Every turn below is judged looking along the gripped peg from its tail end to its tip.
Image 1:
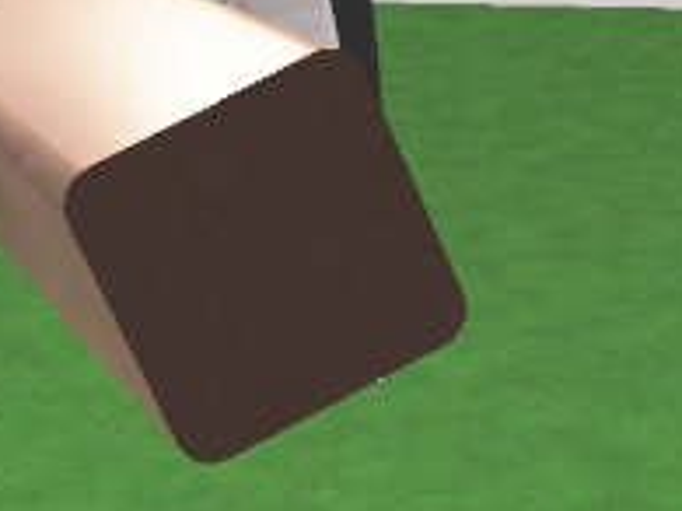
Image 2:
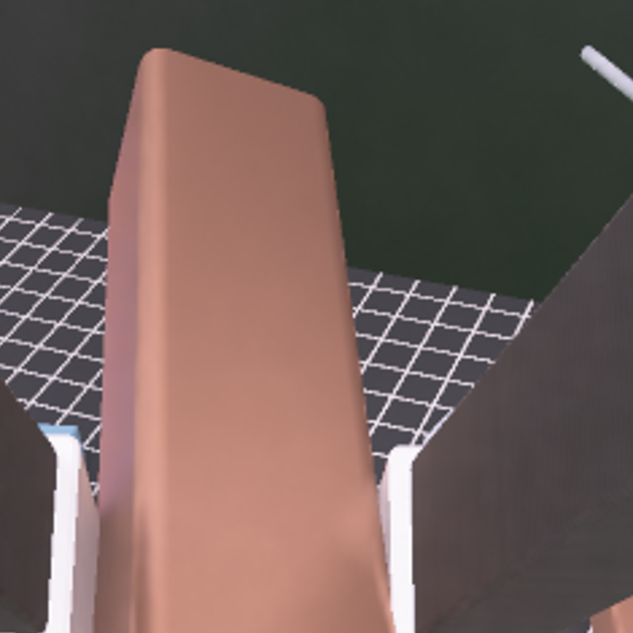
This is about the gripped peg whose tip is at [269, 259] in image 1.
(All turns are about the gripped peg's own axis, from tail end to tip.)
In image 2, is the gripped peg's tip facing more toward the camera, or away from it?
away

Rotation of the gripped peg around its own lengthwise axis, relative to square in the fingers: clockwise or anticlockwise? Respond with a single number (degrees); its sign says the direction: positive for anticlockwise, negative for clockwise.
-16

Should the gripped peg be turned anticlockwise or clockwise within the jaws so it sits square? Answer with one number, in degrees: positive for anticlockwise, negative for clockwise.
+16
